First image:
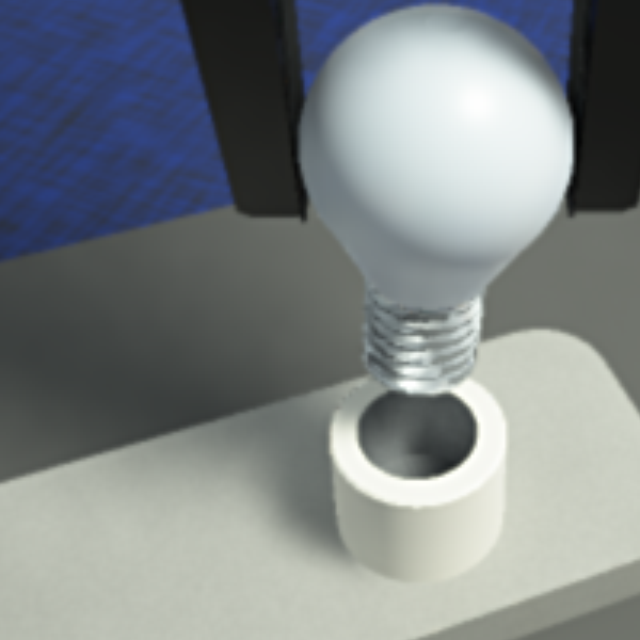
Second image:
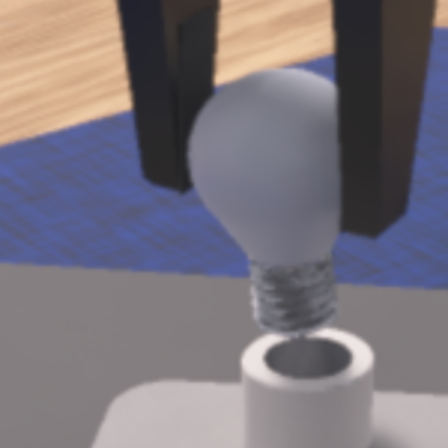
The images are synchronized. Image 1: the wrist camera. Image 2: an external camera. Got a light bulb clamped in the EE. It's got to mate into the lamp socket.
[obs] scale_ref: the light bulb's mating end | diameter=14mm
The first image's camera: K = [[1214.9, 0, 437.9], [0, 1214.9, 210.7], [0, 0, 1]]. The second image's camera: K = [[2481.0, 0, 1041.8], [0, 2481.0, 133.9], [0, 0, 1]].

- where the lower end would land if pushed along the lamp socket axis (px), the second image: (296, 366)
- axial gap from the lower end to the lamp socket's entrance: 9.4 mm
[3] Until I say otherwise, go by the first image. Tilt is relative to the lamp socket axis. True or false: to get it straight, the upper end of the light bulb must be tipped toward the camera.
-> True
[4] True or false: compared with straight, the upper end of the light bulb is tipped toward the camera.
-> False
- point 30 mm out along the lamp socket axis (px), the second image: (311, 203)
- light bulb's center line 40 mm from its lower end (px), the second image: (276, 106)
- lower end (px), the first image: (419, 357)
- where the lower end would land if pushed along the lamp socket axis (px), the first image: (420, 409)
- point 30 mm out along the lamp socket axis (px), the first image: (411, 250)
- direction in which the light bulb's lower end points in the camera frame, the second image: [-0.05, 0.90, 0.44]
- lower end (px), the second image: (297, 318)
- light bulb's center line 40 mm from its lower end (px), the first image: (442, 71)
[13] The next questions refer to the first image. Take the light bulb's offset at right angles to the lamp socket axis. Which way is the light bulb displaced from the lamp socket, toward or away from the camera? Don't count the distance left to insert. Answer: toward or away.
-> away
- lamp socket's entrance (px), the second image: (308, 357)
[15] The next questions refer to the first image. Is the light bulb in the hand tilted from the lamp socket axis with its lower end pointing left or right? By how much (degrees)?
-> left, 4 degrees
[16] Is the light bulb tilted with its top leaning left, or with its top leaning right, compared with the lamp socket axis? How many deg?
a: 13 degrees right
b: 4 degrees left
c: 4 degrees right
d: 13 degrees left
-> c
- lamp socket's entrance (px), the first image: (417, 430)
